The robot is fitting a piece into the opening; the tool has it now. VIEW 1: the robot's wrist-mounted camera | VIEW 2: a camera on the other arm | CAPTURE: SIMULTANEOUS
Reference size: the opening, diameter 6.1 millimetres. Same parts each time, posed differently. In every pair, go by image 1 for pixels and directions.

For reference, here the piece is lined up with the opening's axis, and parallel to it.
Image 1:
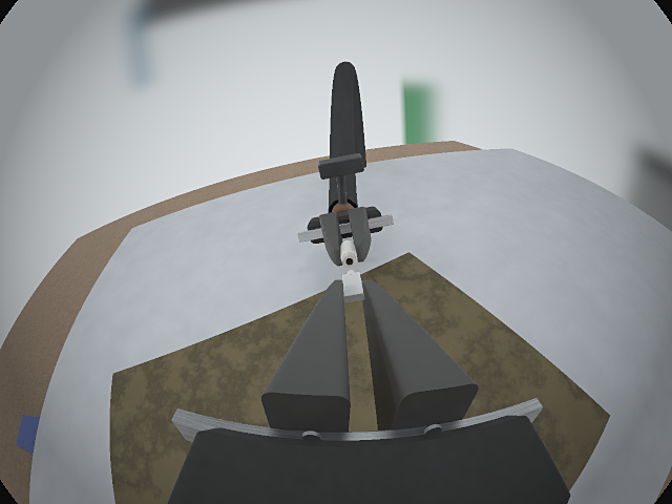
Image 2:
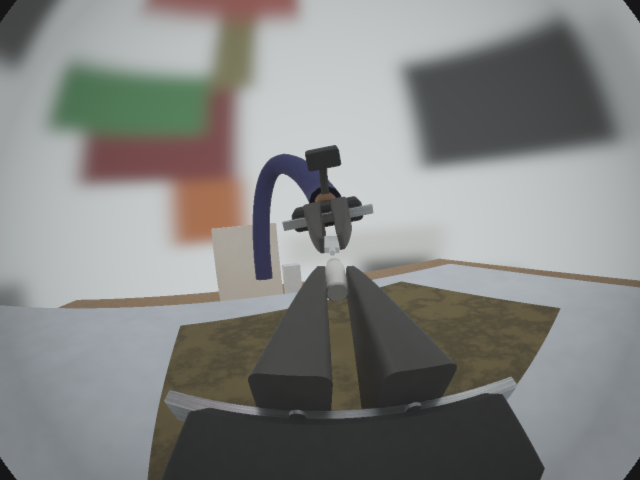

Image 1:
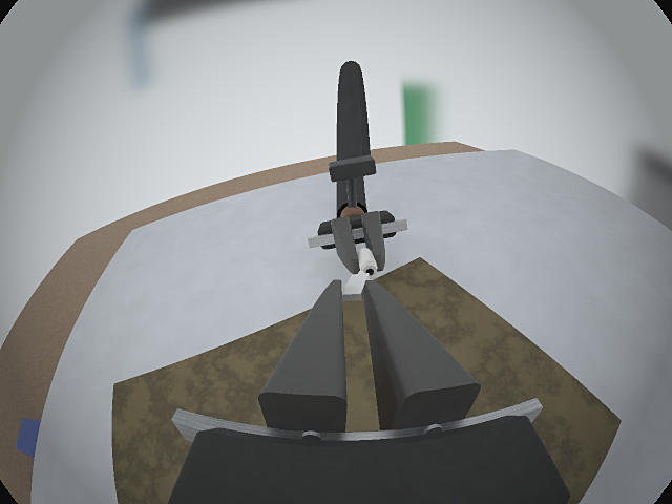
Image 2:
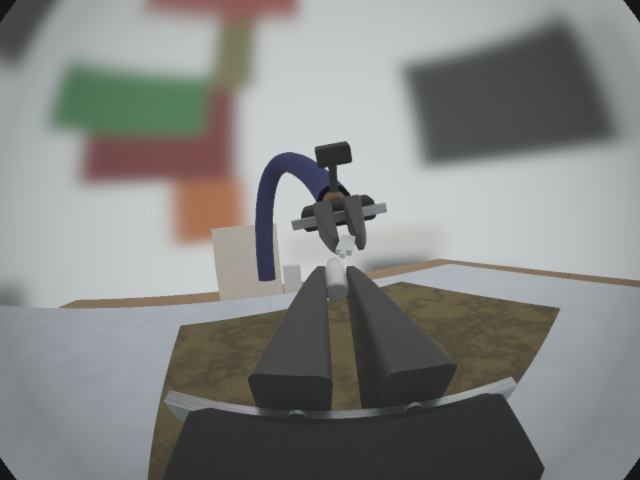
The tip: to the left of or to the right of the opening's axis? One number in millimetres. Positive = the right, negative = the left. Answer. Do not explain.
-6.3
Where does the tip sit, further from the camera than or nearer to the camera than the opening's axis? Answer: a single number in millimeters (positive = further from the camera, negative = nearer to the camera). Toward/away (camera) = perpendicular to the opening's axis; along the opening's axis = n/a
-4.2
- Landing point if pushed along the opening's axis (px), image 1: [361, 269]
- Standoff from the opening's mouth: 8.1 mm

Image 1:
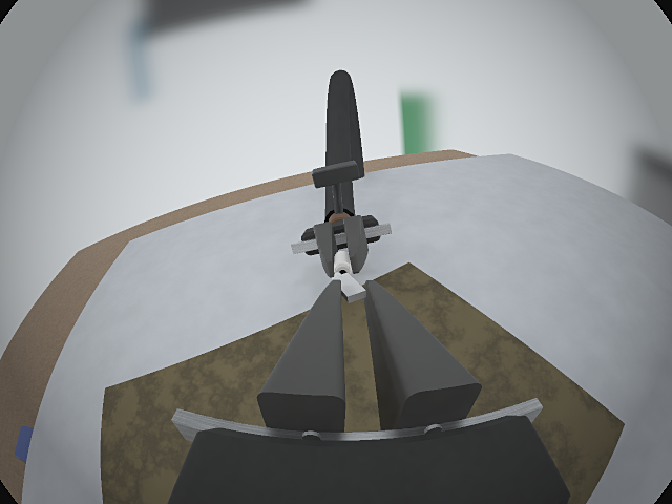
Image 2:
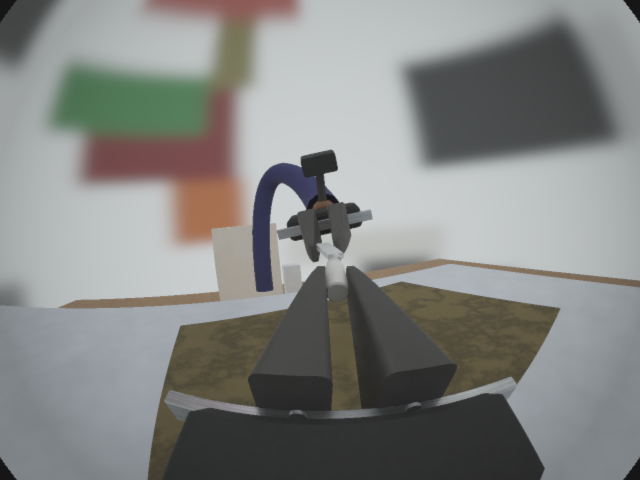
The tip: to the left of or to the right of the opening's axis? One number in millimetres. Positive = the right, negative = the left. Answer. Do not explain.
-4.4
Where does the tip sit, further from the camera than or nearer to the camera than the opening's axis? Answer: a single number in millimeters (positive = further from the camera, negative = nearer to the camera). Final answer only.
-1.1
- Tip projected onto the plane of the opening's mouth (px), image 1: [337, 272]
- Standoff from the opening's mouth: 6.1 mm

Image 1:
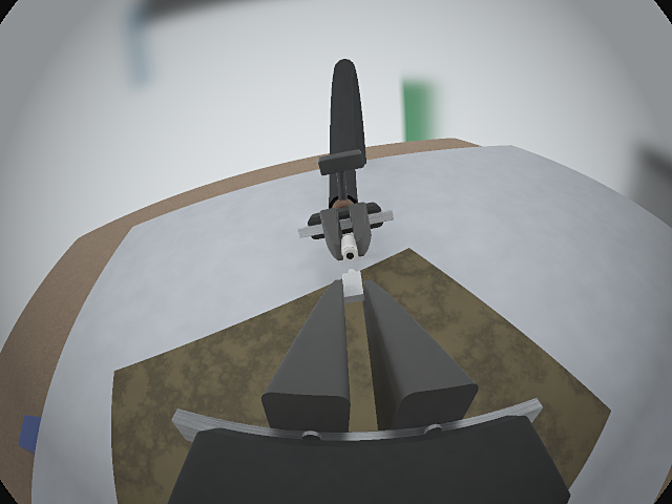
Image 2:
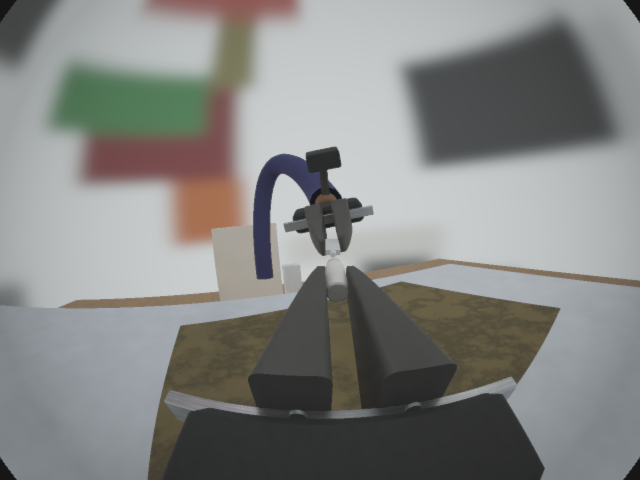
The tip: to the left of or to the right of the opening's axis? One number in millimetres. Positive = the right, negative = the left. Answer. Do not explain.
-0.6
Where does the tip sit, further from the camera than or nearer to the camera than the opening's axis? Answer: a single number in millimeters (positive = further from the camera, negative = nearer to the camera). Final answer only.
2.9
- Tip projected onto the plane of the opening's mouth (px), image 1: [349, 259]
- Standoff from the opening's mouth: 26.1 mm

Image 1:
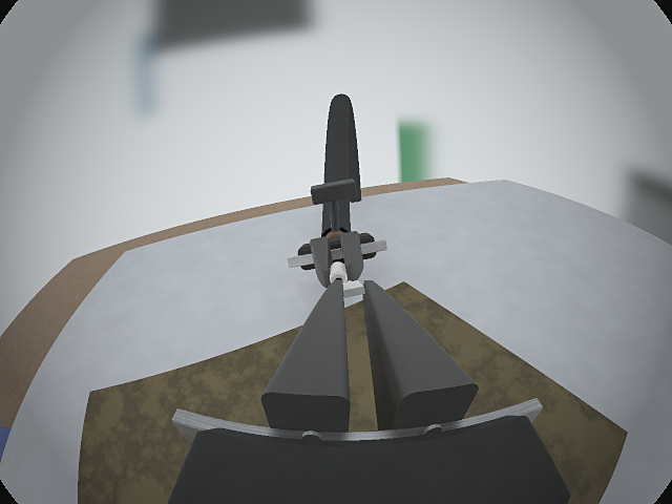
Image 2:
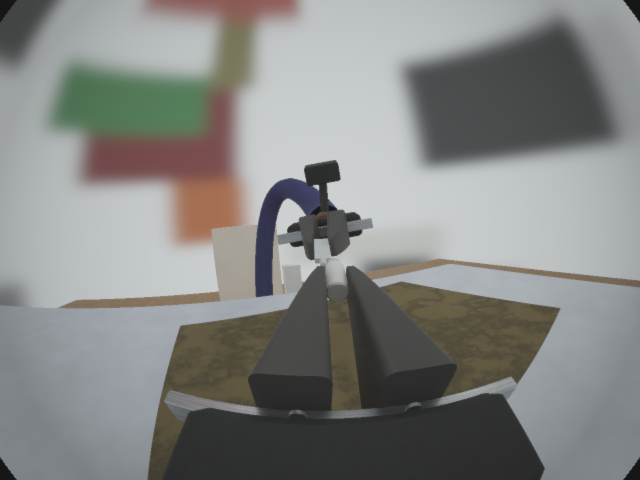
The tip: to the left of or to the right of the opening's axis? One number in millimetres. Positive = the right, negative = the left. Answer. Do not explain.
8.0
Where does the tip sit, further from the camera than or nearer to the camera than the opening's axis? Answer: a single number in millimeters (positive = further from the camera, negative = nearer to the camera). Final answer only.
2.0
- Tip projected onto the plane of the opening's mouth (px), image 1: [349, 282]
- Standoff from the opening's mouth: 3.8 mm

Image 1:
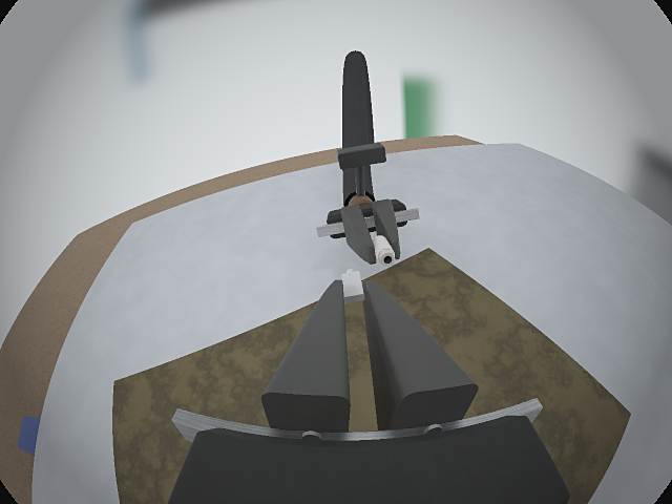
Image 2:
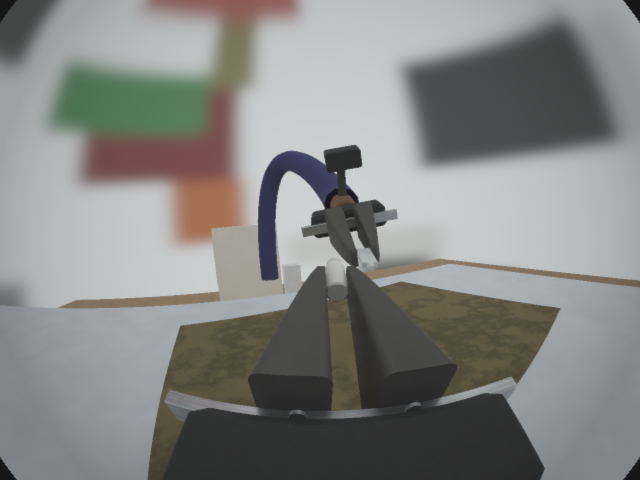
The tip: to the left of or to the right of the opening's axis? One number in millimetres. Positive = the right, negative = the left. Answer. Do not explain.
-29.5
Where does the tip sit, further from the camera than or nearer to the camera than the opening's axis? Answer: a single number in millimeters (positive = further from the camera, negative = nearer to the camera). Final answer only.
0.4
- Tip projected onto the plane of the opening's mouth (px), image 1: [350, 271]
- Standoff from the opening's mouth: 0.2 mm
